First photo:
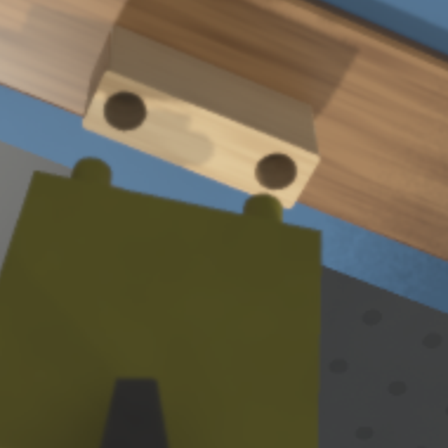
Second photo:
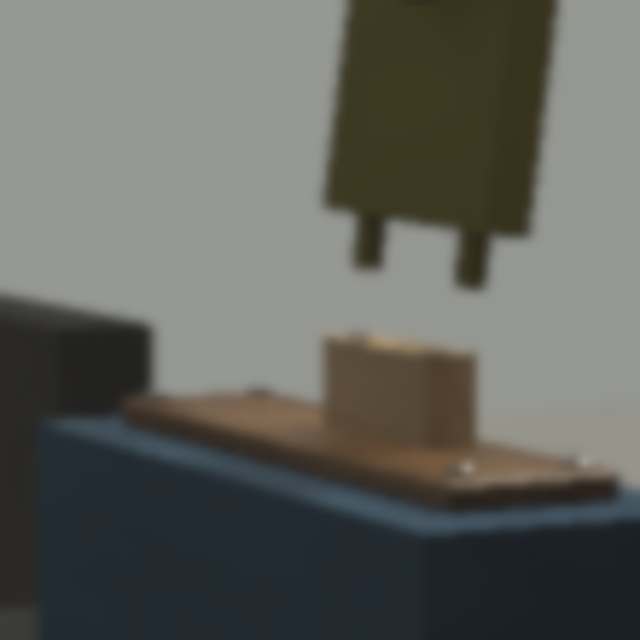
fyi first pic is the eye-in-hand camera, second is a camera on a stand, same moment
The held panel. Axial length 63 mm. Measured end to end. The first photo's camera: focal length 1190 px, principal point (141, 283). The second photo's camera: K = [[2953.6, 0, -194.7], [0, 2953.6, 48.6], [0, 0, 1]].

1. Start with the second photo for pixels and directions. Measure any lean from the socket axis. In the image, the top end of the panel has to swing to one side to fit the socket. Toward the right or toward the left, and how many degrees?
Toward the left, 7°
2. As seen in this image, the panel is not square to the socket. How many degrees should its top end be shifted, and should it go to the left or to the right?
7 degrees, to the left
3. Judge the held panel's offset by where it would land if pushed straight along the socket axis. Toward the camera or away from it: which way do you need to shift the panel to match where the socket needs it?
Away
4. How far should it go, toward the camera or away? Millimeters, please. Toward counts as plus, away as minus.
-0.8 mm
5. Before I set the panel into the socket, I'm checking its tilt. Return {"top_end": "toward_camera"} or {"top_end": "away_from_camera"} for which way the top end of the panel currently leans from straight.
{"top_end": "away_from_camera"}
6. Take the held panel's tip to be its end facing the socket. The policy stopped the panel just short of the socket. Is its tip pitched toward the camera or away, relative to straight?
Its tip is pitched toward the camera.
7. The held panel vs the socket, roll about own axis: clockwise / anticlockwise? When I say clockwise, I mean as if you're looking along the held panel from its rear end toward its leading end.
anticlockwise
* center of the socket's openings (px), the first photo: (201, 142)
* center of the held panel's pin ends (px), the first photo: (178, 189)
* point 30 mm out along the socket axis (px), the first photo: (200, 245)
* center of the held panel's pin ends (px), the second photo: (416, 279)
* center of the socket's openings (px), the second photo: (396, 344)
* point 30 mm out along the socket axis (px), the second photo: (396, 186)
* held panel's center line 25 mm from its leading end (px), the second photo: (432, 148)
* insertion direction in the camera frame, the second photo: [0.00, 1.00, 0.01]
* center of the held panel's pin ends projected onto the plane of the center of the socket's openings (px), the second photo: (416, 344)
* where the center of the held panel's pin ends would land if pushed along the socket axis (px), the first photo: (179, 149)
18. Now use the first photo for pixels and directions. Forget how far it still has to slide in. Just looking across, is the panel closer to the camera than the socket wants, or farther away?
farther away
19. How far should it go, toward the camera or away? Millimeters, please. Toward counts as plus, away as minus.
+1.5 mm
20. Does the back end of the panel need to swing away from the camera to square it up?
No
